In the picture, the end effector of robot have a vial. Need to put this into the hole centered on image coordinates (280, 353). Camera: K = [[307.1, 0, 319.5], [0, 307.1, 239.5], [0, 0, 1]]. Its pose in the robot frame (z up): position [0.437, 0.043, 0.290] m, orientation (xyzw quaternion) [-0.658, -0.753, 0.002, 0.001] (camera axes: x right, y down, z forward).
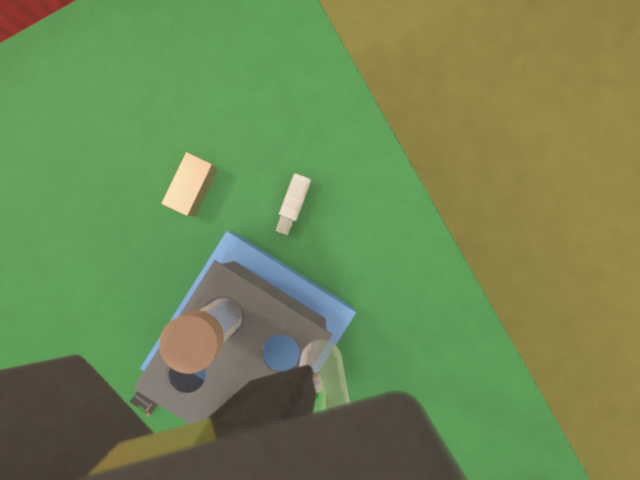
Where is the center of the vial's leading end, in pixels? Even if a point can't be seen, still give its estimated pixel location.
[321, 359]
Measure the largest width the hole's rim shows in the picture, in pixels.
37
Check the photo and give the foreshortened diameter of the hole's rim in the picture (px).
37
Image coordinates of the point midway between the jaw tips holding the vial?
[320, 444]
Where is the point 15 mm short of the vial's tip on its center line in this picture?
[321, 369]
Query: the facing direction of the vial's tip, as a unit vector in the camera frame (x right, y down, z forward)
[0.00, 0.01, 1.00]
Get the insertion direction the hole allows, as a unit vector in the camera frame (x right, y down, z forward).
[0.00, 0.00, 1.00]
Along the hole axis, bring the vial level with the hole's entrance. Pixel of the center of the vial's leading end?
[321, 344]
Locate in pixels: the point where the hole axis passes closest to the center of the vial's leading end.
[275, 369]
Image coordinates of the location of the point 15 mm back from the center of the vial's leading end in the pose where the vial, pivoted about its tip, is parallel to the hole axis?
[321, 369]
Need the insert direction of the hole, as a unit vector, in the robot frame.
[0.00, 0.00, -1.00]
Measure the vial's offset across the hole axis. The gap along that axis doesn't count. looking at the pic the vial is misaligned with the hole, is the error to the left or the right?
to the right
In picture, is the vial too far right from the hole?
Yes
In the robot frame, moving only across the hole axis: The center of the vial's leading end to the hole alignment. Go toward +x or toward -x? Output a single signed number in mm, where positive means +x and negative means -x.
10
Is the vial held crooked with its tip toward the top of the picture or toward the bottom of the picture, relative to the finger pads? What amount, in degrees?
1 degree down
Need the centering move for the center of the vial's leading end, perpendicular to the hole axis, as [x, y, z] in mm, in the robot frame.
[10.3, -28.0, 0.0]
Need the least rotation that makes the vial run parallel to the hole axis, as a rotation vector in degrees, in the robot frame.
[0, 1, 0]
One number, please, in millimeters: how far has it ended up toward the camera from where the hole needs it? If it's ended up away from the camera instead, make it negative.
+11 mm
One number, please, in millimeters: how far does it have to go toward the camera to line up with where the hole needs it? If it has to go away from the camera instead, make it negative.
-11 mm
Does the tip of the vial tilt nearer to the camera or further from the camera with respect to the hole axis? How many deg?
1 degree further
